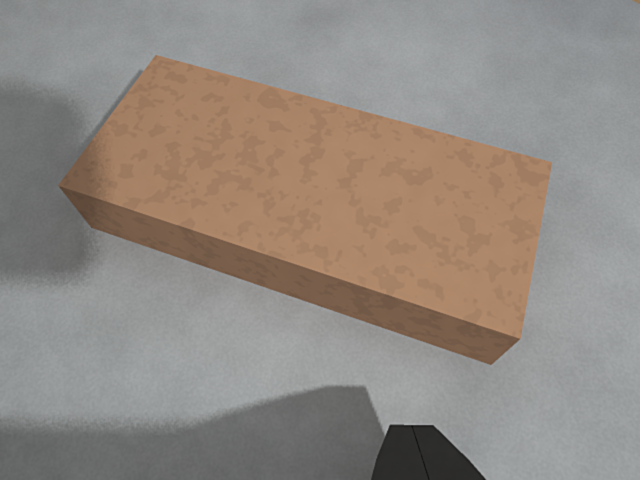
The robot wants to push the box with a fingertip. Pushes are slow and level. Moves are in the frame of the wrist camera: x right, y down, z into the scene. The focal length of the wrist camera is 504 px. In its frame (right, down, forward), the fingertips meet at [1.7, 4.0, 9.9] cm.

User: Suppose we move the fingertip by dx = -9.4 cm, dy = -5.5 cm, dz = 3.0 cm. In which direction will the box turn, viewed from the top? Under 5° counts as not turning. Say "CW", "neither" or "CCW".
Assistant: neither
